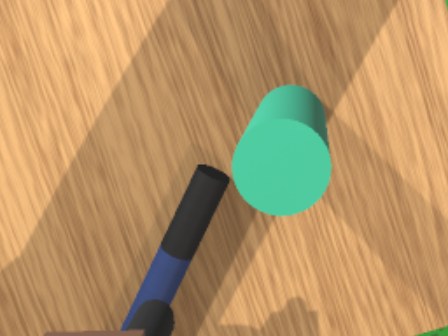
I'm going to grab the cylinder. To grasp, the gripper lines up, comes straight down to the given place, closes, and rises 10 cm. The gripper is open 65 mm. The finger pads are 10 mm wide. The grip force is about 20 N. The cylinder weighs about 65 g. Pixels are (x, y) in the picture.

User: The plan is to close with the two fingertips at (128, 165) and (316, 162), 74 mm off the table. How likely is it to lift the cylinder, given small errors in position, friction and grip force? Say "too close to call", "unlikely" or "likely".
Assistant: unlikely
